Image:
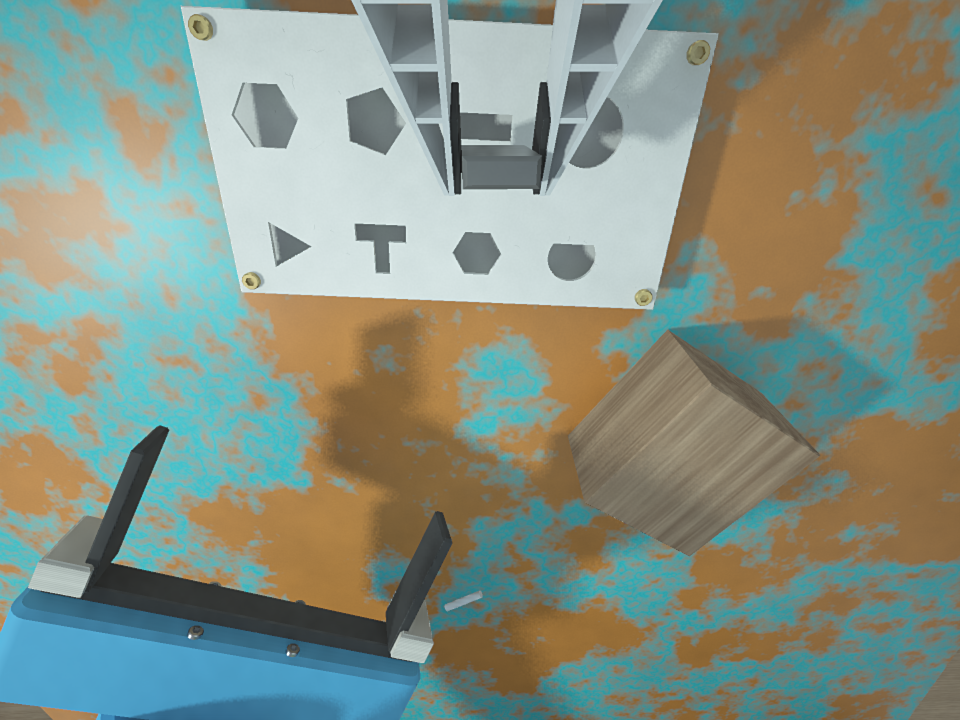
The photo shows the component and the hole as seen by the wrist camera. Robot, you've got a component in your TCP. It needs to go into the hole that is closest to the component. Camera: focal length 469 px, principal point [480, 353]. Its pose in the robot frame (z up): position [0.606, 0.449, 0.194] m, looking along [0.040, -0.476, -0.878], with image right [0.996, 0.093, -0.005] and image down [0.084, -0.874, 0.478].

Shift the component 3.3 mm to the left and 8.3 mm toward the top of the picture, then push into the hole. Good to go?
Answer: Not yet. Tilt the component's tail end 3° to the left, pivoting on its tip. Roll it 2° clockwise, as seen from its tail end. Then make that move, and push it straight in.
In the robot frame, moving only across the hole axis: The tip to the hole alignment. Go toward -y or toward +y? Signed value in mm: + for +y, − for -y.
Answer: 8.0
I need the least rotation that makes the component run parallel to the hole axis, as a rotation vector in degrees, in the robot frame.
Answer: [1, -3, 0]
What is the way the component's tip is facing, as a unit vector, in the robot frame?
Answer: [-0.04, -0.01, -1.00]
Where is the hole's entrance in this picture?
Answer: [482, 127]
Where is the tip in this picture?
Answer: [492, 158]
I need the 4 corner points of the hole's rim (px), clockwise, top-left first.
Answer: [452, 112], [512, 114], [510, 141], [452, 138]
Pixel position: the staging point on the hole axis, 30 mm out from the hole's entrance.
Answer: [482, 132]
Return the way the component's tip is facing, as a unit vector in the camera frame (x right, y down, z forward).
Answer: [-0.04, -0.47, 0.88]
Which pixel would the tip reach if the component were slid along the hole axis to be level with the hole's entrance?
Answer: [491, 153]
